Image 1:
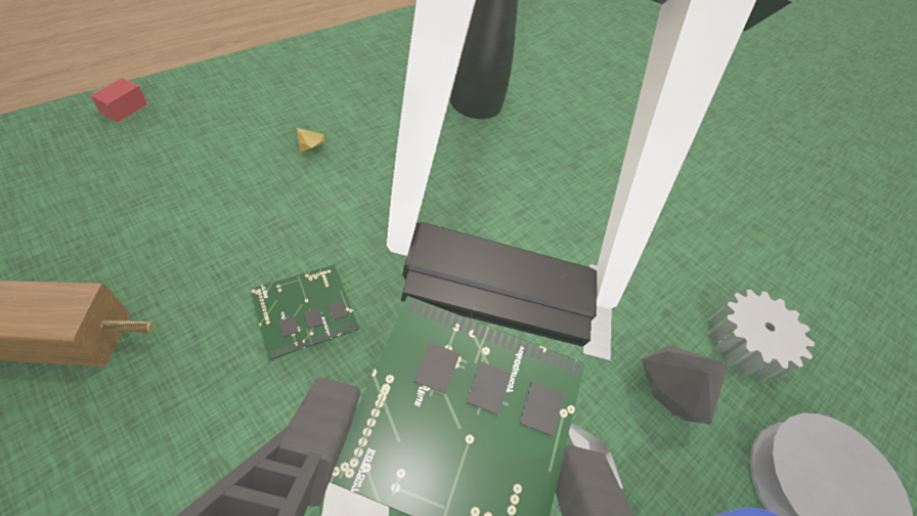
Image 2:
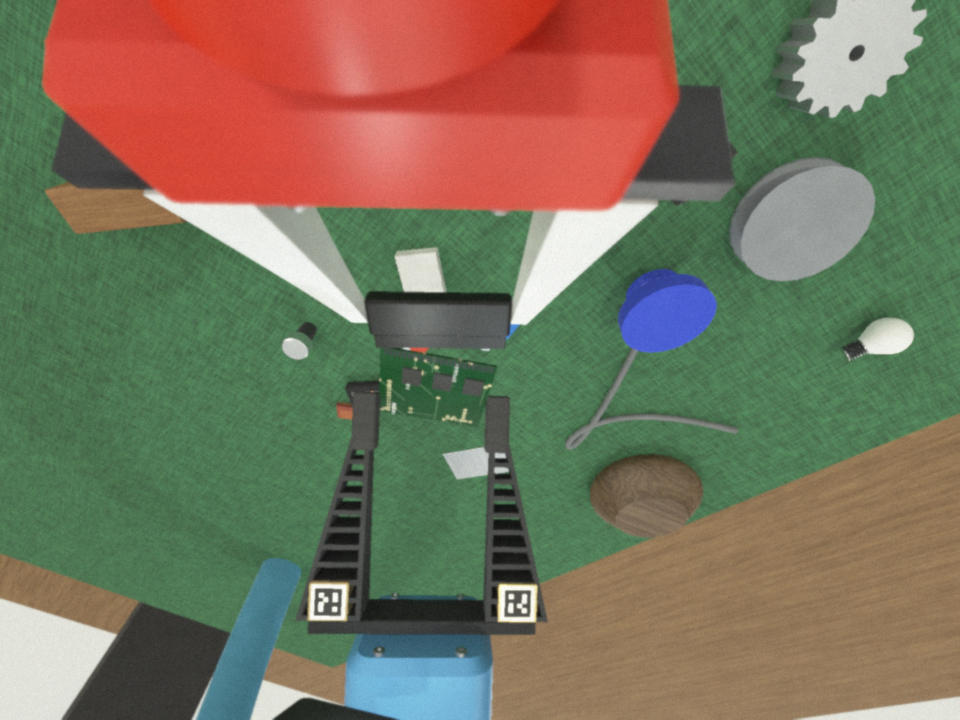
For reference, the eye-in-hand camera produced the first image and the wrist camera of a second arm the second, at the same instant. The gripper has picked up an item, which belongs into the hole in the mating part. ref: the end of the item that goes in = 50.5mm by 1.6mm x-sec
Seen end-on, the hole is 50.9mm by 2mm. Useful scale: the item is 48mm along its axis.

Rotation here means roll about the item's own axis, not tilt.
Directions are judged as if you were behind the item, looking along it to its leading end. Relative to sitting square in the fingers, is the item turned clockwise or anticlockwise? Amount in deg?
5° anticlockwise
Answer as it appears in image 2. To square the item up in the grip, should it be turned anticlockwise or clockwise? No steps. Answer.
anticlockwise
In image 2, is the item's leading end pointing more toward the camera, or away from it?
toward
